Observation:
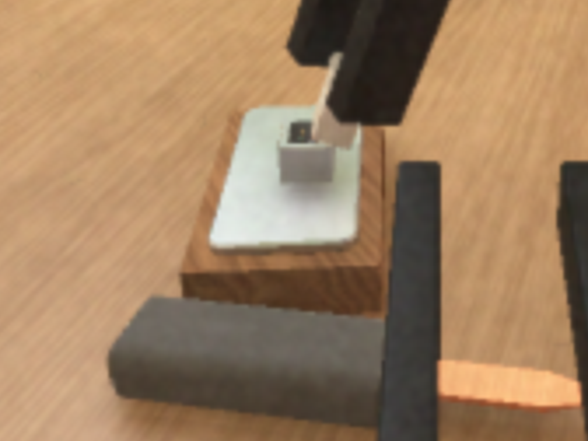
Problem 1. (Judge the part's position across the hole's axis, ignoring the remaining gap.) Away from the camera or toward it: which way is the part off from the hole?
toward
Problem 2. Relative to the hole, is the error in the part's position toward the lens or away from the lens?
Toward the lens
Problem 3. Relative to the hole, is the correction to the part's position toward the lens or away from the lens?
Away from the lens
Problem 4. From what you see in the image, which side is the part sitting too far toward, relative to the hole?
The right
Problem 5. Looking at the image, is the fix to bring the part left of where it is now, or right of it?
The fix is to bring it left.
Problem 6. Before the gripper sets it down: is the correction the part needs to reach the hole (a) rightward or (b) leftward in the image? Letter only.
b
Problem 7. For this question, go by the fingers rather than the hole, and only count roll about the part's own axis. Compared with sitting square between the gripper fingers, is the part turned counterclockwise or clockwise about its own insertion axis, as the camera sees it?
Clockwise
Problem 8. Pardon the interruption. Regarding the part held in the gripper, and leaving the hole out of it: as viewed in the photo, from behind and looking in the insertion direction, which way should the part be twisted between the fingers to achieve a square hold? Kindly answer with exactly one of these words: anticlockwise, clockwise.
anticlockwise
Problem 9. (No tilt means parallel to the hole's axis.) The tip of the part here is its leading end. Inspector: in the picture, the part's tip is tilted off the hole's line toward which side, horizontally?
Left
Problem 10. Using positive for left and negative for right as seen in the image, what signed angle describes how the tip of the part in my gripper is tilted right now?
21°
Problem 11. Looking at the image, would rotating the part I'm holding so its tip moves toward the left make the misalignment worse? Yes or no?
Yes
